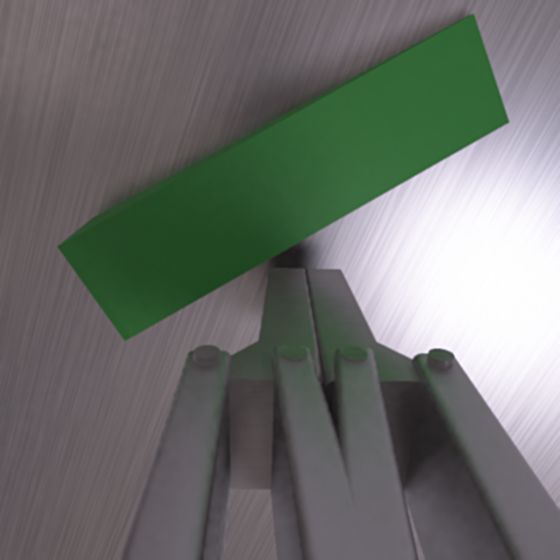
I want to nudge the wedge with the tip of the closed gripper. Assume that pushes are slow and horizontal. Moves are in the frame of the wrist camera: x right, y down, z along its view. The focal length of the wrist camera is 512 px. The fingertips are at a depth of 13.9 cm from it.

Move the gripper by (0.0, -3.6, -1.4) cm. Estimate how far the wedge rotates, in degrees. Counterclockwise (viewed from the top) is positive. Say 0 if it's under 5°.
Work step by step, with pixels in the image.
The push goes from (303, 309) to (306, 166).
In the image, it goes mostly up.
The center of mass is at (243, 202).
The push's line passes right of the center of mass.
Pushing up, right of the center of mass, turns it counterclockwise.
Answer: 34
